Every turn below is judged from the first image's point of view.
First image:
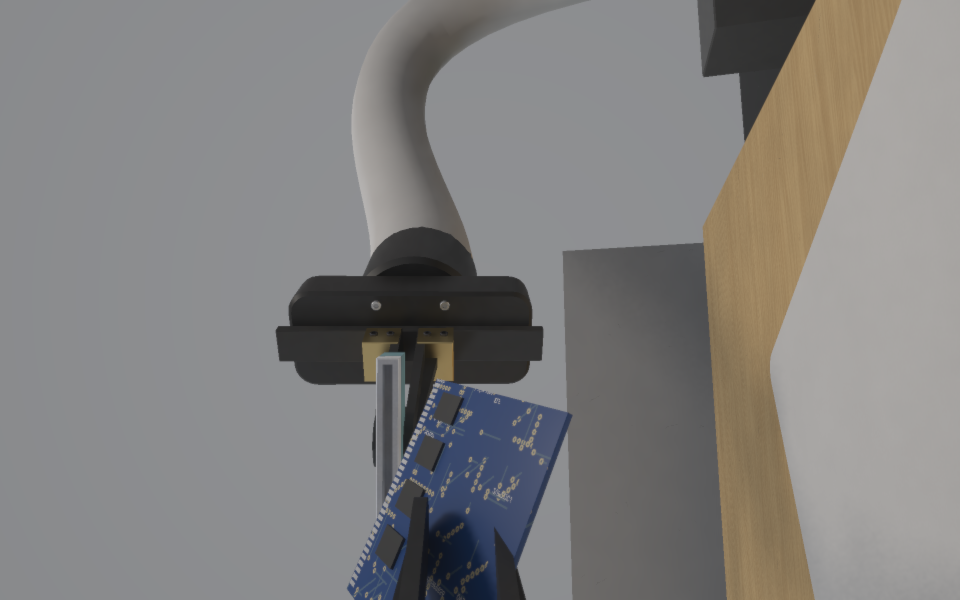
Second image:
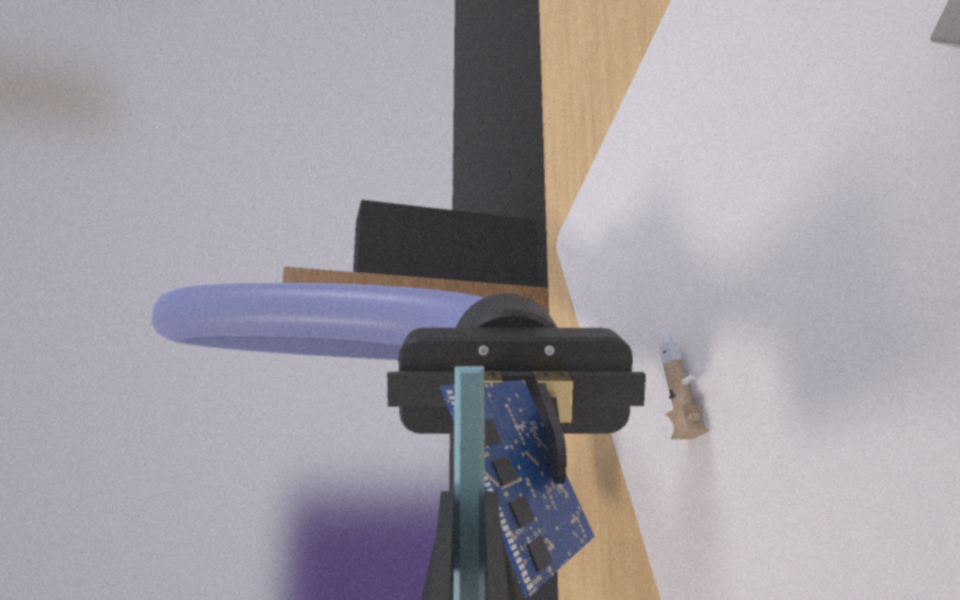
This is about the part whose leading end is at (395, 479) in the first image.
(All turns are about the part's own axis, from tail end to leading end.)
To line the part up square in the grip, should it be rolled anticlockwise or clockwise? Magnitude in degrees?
26° anticlockwise
